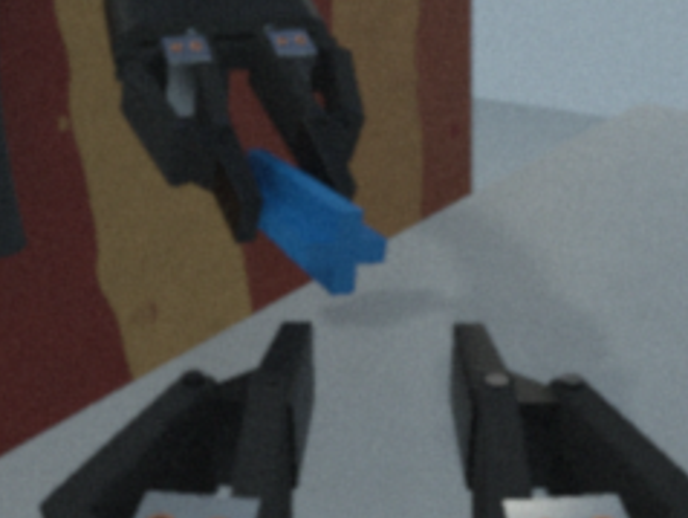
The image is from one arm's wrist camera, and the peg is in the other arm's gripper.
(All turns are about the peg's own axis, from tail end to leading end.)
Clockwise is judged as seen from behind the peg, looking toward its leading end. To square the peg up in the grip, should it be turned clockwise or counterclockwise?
Clockwise
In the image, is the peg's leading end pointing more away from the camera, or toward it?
Toward
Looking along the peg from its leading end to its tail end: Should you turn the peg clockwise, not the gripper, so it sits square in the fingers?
No
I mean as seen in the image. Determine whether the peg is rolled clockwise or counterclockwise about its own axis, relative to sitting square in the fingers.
Clockwise
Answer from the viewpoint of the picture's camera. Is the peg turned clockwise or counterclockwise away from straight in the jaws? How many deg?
7° clockwise
